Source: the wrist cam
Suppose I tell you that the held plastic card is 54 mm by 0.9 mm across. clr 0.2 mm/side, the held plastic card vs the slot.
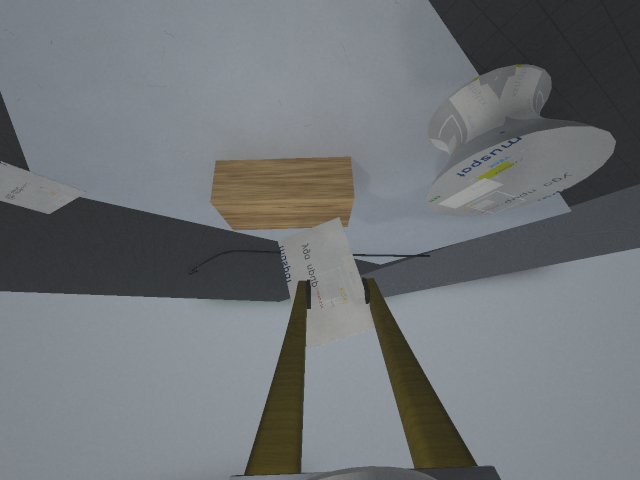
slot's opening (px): [305, 206]
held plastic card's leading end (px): [308, 229]
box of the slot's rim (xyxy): [273, 205, 338, 208]
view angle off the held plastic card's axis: 62.5 deg
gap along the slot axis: 17.0 mm
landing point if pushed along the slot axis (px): [307, 210]
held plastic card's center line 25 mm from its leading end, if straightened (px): [308, 259]
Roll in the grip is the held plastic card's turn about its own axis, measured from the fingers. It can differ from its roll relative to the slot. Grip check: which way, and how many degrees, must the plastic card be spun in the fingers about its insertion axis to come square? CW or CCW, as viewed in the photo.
CW 17.0°
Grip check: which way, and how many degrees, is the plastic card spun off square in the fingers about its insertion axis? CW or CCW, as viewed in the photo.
CCW 17.0°
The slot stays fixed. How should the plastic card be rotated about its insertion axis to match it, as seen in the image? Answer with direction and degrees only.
clockwise 16.4 degrees
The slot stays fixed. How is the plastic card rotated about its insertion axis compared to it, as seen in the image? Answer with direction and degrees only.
counterclockwise 16.4 degrees
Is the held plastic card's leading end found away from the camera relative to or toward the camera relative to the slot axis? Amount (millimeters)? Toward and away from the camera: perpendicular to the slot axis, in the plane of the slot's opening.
6.7 mm away
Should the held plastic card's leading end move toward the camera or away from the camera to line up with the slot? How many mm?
6.7 mm toward
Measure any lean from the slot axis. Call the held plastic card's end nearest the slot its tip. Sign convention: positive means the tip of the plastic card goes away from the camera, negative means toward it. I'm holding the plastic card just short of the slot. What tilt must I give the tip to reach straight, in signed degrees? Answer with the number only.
-5.4
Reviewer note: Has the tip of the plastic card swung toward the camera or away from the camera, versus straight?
The tip has swung 5.4° away from the camera.
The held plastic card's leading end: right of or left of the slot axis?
right
